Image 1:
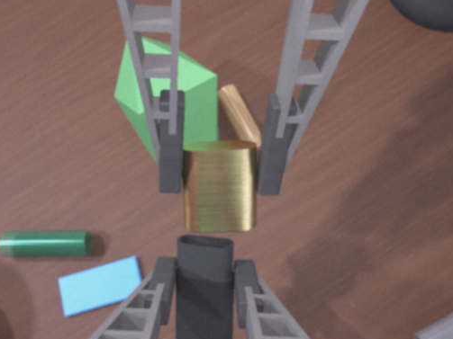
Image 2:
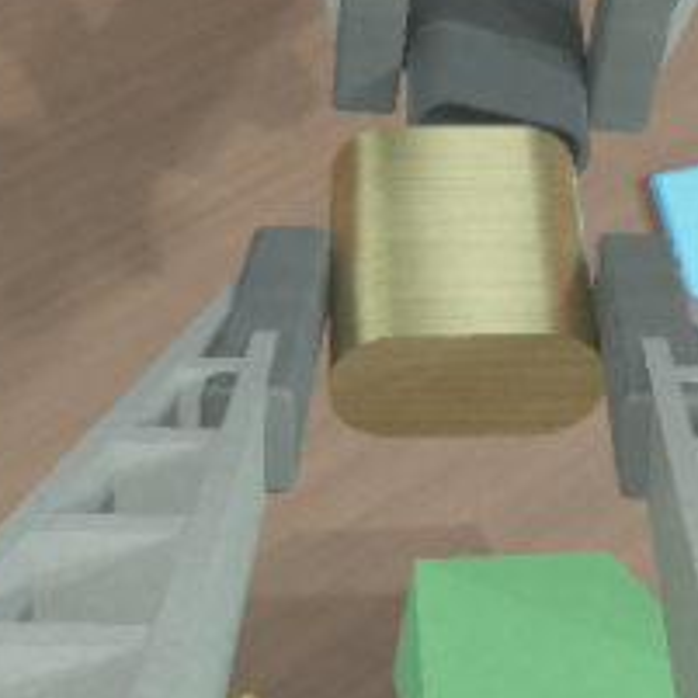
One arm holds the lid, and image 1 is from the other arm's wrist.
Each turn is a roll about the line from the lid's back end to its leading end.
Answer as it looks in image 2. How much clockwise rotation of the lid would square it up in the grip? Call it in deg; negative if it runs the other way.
-2
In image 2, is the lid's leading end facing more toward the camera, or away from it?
away
